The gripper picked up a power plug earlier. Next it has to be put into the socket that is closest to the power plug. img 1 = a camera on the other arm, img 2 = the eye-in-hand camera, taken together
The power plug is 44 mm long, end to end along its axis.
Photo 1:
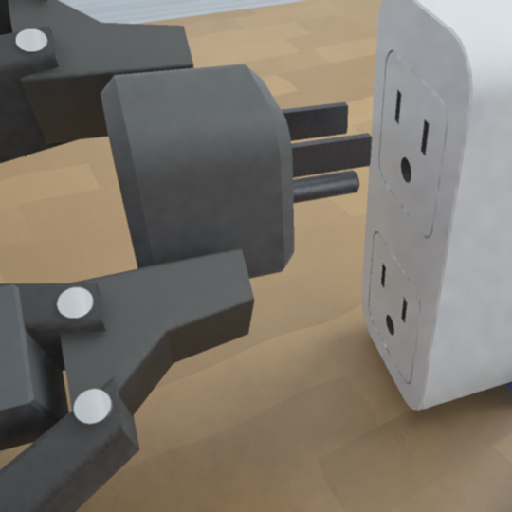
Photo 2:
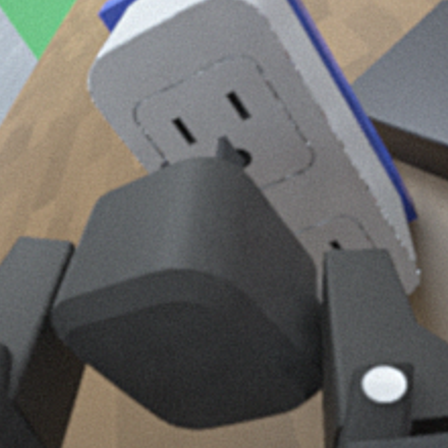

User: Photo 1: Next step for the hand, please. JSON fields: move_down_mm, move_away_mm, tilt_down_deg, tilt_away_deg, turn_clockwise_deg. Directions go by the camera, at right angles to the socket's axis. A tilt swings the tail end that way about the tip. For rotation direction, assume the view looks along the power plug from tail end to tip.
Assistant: {"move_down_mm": -0.6, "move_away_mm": -3.0, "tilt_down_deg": 0, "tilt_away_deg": 0, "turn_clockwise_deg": 0}
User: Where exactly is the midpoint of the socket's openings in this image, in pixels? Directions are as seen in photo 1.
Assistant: (408, 145)
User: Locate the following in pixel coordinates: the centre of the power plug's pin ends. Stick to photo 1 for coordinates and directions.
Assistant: (357, 156)
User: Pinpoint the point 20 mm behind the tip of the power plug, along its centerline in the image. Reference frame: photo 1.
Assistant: (257, 171)
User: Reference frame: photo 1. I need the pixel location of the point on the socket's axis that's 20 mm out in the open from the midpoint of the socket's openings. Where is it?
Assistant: (311, 159)
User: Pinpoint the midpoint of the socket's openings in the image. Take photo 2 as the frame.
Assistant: (224, 137)
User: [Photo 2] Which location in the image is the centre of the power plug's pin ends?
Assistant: (216, 179)
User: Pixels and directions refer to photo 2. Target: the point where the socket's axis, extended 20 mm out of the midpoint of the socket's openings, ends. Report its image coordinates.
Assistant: (215, 202)
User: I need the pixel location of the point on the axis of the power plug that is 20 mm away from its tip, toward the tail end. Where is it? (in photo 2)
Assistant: (205, 255)
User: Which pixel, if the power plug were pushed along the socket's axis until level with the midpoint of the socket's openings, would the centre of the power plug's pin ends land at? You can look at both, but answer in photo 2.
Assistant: (220, 149)
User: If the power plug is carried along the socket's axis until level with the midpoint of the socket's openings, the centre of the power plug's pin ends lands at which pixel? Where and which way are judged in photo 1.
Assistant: (403, 149)
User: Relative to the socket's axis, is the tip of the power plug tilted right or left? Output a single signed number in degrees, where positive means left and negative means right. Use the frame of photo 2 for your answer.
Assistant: 0
